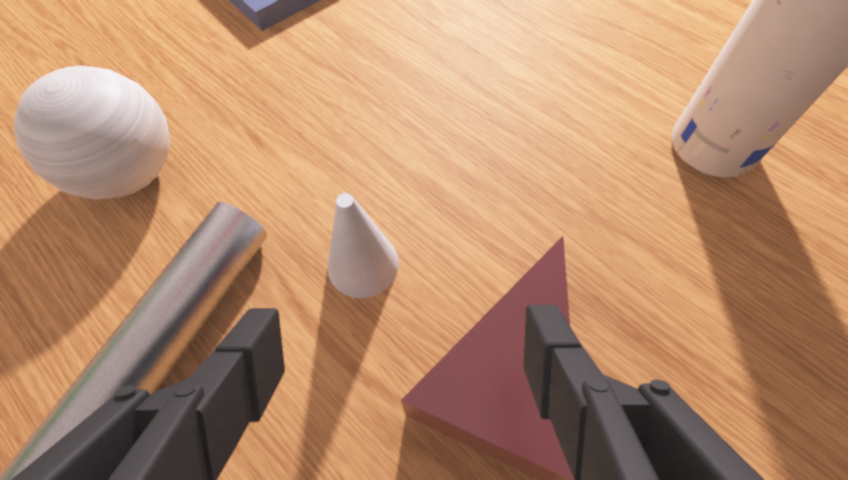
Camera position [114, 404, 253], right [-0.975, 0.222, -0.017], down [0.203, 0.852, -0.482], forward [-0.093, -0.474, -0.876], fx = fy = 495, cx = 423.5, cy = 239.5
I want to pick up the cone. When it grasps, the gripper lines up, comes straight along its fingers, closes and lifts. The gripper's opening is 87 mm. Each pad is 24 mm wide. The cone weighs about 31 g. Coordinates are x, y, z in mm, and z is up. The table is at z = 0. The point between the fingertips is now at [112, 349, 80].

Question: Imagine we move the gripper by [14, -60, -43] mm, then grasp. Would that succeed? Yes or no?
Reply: No

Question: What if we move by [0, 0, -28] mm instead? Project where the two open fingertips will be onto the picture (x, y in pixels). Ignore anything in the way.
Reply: [300, 362] and [513, 359]

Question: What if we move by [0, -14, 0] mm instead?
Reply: [279, 306] and [512, 303]
